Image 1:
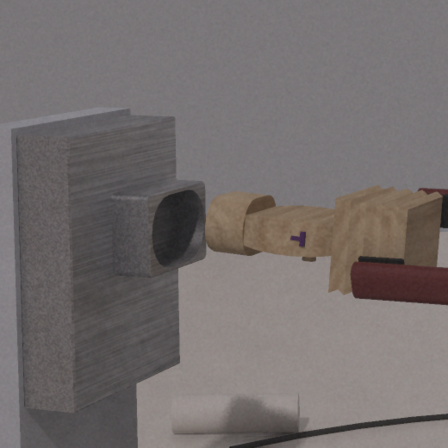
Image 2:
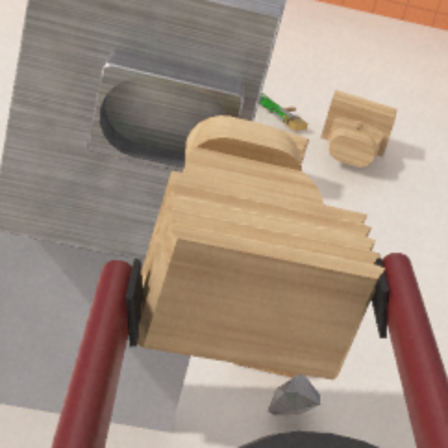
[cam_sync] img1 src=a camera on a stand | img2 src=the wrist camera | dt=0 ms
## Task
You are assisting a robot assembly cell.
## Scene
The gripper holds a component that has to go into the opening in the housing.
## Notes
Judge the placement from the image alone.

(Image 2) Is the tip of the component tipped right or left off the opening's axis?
left

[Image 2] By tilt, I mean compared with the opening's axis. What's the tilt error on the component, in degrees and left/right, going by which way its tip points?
4.0° left

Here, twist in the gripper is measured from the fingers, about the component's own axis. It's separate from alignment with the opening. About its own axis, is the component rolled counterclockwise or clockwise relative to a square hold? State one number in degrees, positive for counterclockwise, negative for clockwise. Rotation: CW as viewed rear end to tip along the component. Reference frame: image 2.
-17.7

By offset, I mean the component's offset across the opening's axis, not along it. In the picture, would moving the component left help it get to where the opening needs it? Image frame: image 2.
Yes

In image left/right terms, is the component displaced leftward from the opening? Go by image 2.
No

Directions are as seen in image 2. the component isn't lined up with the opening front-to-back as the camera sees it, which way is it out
back, away from the camera

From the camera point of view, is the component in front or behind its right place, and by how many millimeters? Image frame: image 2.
Behind, 3 mm

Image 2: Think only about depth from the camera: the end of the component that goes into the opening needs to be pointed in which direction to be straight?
Away from the camera

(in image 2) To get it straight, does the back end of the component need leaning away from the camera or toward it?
Toward the camera
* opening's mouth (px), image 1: (178, 228)
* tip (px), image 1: (222, 220)
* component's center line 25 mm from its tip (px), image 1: (296, 229)
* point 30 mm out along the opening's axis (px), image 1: (267, 233)
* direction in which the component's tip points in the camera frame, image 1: [-0.96, -0.10, 0.27]
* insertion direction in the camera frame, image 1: [-0.94, -0.03, 0.35]
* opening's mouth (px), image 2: (165, 124)
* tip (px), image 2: (242, 150)
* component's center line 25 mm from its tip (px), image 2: (247, 201)
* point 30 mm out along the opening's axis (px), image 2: (154, 172)
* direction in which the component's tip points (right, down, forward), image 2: [-0.13, -0.47, 0.87]
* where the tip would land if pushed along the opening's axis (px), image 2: (242, 143)
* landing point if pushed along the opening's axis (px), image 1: (210, 219)

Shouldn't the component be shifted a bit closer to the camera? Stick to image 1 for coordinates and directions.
Yes

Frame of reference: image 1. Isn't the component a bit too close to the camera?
No
